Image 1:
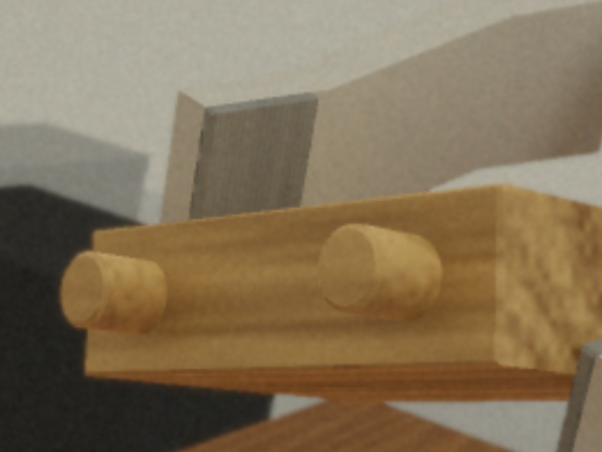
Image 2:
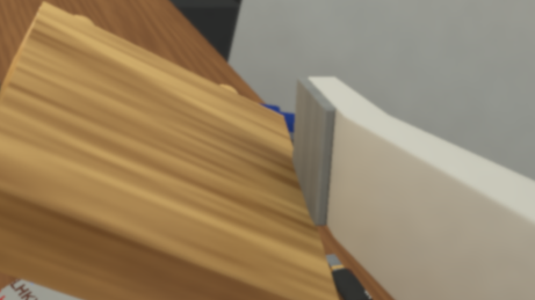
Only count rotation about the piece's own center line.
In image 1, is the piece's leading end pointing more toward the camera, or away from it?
Toward
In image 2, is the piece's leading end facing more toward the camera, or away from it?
Away
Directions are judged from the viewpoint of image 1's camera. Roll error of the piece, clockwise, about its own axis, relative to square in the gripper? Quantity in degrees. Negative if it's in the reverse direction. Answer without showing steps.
-29
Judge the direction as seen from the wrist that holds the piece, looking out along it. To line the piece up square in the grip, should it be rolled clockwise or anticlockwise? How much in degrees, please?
Anticlockwise, 29°
